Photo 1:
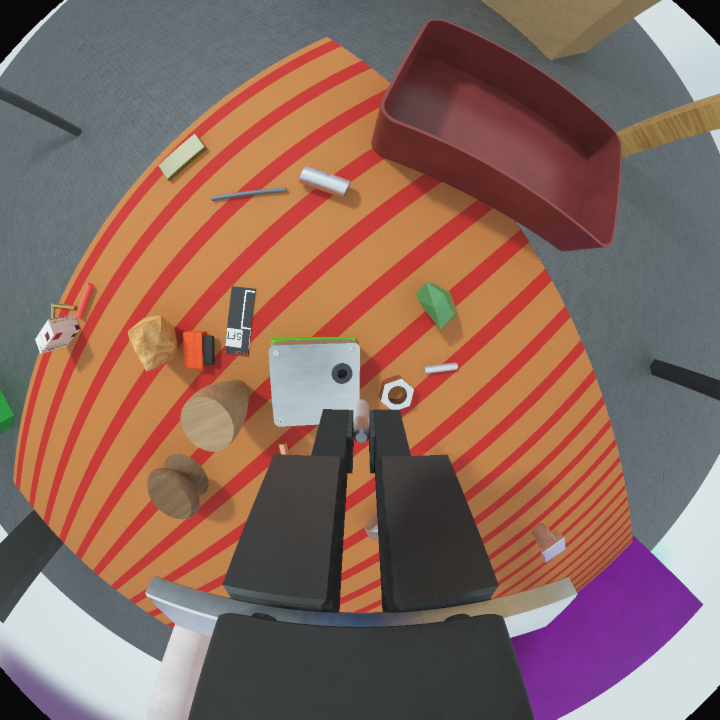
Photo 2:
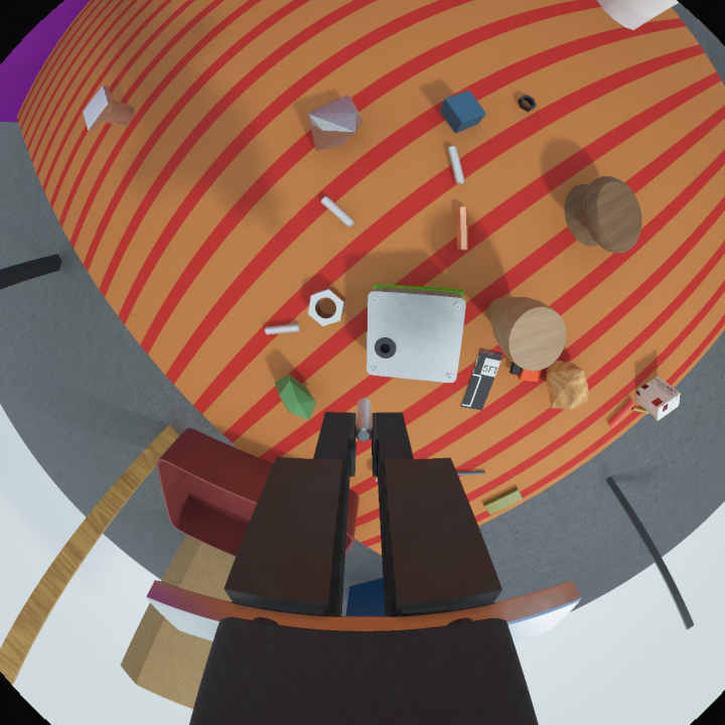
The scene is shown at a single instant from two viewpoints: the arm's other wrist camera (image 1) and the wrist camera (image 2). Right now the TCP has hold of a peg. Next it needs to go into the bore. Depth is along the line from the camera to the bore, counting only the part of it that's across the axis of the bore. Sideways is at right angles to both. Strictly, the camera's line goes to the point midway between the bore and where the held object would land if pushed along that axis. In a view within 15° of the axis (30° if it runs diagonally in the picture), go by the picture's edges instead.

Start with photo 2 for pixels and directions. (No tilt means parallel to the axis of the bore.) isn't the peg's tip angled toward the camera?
no
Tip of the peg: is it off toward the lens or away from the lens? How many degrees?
Away from the lens, 9.2°
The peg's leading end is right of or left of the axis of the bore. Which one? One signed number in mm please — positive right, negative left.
1.5
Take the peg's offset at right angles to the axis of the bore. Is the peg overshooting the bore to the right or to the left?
right
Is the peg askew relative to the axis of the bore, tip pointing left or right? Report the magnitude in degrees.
9.5 degrees left
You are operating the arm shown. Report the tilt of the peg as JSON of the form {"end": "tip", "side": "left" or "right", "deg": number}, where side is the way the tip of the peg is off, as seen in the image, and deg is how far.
{"end": "tip", "side": "left", "deg": 9.5}
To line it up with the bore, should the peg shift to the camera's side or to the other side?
the camera's side
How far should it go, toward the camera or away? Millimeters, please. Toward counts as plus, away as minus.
+2.7 mm
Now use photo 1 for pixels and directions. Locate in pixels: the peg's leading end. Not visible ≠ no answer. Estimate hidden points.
[361, 404]
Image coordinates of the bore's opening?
[342, 373]
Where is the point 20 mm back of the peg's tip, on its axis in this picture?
[361, 424]
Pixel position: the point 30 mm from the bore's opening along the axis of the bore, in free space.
[348, 385]
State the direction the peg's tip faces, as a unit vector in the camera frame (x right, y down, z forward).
[-0.02, -0.32, 0.95]
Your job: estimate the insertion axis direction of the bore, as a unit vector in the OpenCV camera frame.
[-0.23, -0.23, 0.95]
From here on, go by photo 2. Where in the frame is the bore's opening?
[385, 348]
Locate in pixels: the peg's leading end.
[364, 403]
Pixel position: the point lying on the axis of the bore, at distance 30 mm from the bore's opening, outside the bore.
[377, 364]
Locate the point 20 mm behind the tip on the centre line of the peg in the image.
[363, 423]
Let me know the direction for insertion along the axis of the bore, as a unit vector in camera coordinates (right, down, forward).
[0.20, -0.40, 0.90]
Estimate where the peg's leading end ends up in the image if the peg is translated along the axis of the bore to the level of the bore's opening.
[385, 352]
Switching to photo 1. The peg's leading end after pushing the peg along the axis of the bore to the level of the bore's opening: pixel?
[341, 369]
